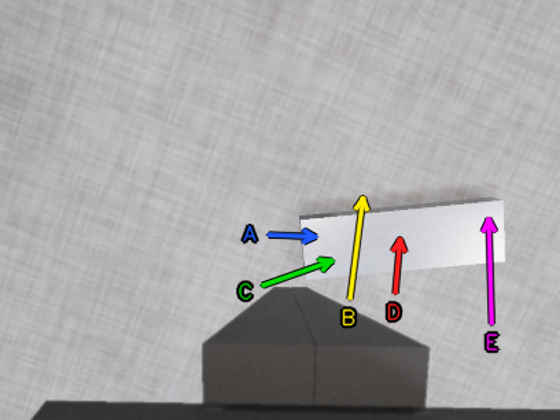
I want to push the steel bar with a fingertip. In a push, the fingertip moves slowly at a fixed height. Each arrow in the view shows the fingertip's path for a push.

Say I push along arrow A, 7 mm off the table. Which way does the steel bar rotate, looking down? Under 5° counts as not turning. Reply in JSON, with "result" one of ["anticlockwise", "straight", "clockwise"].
{"result": "straight"}
